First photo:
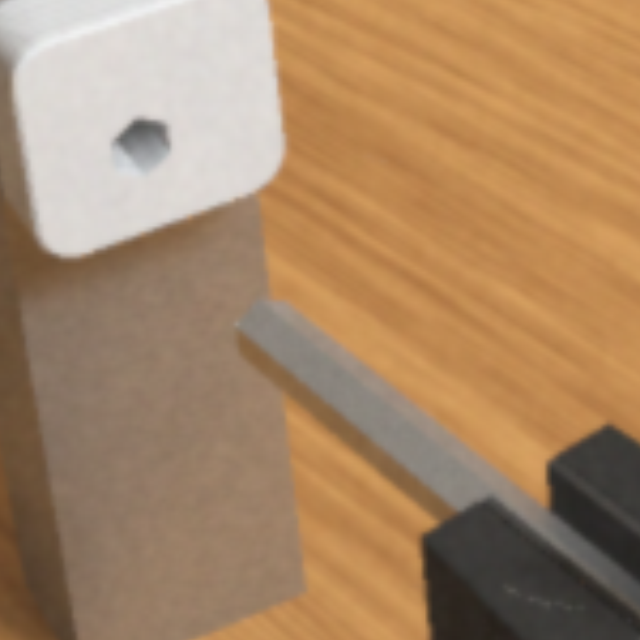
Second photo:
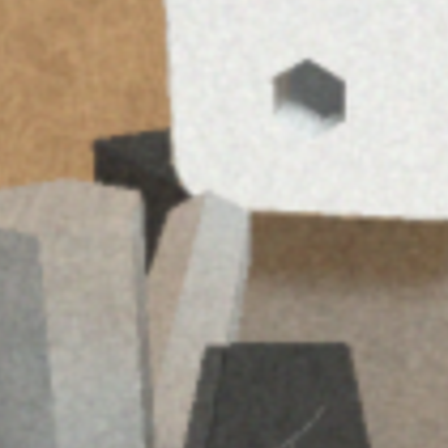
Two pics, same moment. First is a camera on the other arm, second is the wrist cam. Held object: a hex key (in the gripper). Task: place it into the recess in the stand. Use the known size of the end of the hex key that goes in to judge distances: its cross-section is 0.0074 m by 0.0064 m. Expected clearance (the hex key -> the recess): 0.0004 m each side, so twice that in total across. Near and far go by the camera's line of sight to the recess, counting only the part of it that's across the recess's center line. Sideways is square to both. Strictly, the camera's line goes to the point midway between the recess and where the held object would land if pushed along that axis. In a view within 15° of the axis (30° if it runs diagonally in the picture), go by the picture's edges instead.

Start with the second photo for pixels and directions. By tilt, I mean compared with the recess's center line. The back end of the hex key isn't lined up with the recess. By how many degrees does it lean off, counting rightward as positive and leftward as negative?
+9°
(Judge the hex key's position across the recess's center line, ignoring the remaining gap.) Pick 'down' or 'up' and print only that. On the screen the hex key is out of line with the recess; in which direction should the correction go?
up
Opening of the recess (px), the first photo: (141, 147)
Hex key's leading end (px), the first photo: (259, 325)
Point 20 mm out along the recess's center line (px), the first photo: (212, 234)
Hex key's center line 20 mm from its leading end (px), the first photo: (374, 419)
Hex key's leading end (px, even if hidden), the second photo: (210, 231)
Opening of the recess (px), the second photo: (308, 99)
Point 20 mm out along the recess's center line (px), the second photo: (264, 155)
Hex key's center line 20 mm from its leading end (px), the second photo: (188, 321)
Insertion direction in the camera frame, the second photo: [0.17, -0.43, 0.89]
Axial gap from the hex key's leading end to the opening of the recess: 34 mm
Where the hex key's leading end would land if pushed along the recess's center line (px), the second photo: (294, 123)
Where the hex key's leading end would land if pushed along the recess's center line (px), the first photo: (132, 168)
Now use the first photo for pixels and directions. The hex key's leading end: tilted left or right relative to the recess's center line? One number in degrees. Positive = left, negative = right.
+8
